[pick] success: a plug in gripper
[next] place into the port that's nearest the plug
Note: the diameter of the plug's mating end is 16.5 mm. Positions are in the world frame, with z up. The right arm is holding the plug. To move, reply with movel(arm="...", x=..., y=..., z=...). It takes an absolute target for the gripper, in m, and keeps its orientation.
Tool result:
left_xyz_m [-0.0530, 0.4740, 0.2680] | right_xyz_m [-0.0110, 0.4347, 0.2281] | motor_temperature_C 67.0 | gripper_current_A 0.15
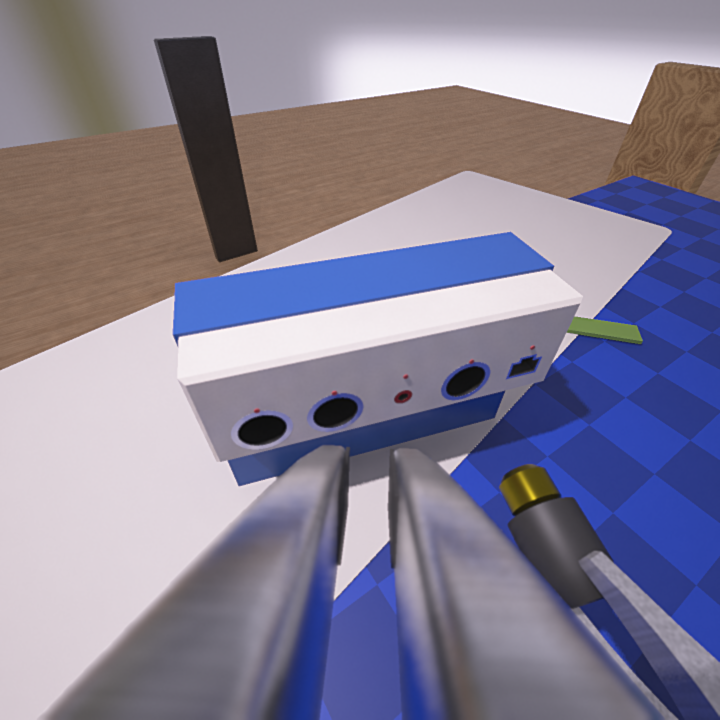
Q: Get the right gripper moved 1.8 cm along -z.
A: movel(arm="right", x=-0.0110, y=0.4347, z=0.2101)
